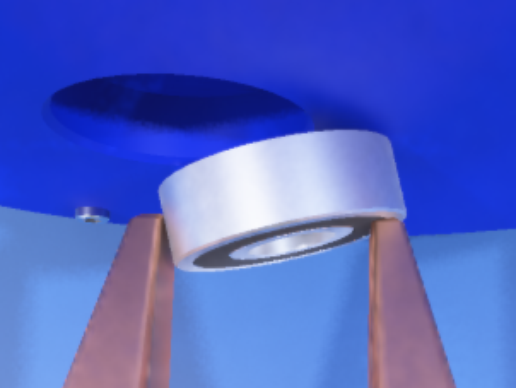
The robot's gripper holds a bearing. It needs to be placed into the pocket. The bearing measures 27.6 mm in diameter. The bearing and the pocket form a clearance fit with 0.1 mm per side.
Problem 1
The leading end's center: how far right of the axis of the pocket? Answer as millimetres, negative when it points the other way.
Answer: 10.7

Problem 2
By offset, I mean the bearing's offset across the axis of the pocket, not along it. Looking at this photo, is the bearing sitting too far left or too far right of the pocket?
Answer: It's sitting too far right.

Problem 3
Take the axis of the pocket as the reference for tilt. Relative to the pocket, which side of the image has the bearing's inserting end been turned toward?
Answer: Left

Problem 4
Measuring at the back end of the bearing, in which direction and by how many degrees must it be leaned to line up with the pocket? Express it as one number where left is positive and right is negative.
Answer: +13°

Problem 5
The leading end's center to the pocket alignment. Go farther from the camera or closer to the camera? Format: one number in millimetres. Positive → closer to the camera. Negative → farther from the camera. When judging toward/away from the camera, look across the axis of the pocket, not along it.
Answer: 4.7

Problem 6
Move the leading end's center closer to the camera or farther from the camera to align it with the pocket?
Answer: closer

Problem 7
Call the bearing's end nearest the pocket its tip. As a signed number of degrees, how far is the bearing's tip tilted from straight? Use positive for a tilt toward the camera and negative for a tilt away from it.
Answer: +2°

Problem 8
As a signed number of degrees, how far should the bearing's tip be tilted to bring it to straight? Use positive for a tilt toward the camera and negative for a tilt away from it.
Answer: -2°
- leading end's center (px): [275, 170]
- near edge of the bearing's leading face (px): [284, 136]
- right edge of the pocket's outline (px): [306, 132]
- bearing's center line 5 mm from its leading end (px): [284, 212]
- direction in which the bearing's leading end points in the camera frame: [-0.22, -0.98, 0.04]
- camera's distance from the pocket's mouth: 10.1 cm
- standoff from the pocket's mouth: 3.2 mm
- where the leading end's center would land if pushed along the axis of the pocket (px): [275, 144]
